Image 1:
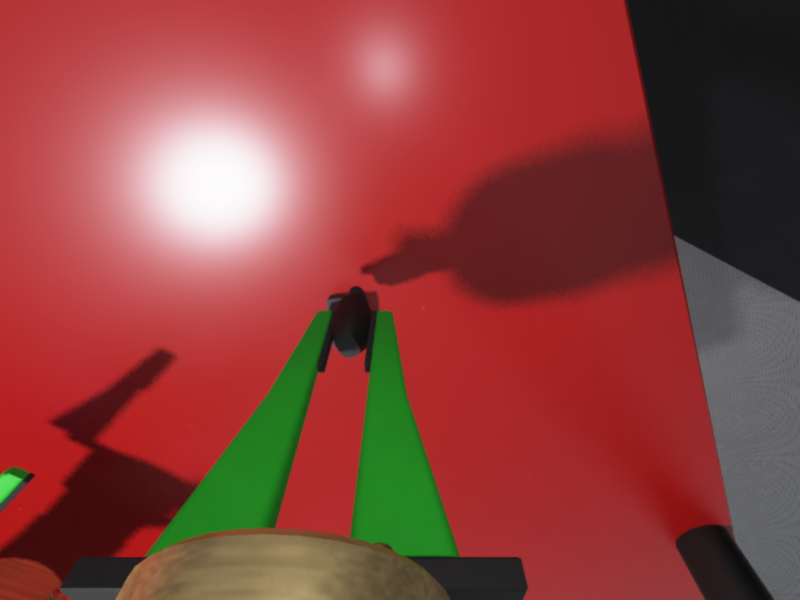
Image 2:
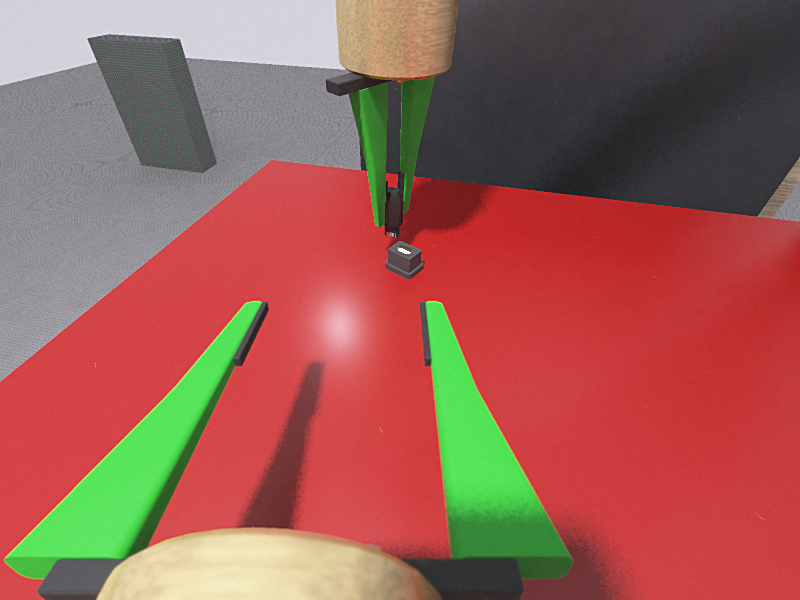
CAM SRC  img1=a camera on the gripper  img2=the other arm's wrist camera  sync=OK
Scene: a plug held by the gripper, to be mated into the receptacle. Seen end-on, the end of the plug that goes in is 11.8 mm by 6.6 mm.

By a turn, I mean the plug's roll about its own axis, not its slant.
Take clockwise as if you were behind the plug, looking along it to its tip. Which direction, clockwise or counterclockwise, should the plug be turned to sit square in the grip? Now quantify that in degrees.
Clockwise, 23°
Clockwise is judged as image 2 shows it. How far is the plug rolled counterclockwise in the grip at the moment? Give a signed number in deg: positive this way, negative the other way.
23
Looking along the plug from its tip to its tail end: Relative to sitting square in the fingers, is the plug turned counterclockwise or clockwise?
Clockwise
